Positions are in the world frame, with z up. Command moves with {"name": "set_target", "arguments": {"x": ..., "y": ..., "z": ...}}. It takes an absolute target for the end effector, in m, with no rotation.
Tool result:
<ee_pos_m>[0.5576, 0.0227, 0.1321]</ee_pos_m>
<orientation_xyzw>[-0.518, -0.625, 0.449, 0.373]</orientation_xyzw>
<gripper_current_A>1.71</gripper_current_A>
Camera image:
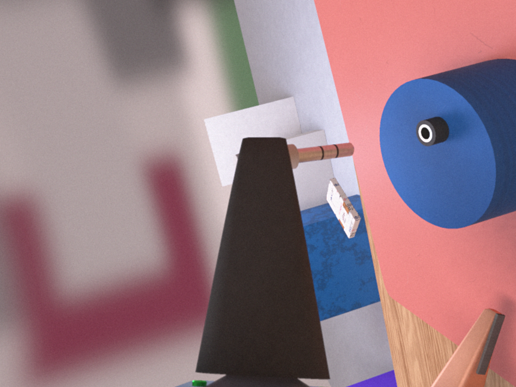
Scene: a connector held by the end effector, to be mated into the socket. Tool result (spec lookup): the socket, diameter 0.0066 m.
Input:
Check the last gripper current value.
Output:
1.71 A
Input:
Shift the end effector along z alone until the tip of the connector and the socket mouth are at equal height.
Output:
{"name": "set_target", "arguments": {"x": 0.5576, "y": 0.0227, "z": 0.0916}}
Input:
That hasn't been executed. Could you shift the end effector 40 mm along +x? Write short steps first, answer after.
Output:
Now at [0.5576, 0.0227, 0.1321]
Move by [0.0400, 0.0000, 0.0000]
x: 0.5576 + 0.0400 = 0.5976
y: 0.0227 + 0.0000 = 0.0227
z: 0.1321 + 0.0000 = 0.1321
Answer: {"name": "set_target", "arguments": {"x": 0.5976, "y": 0.0227, "z": 0.1321}}
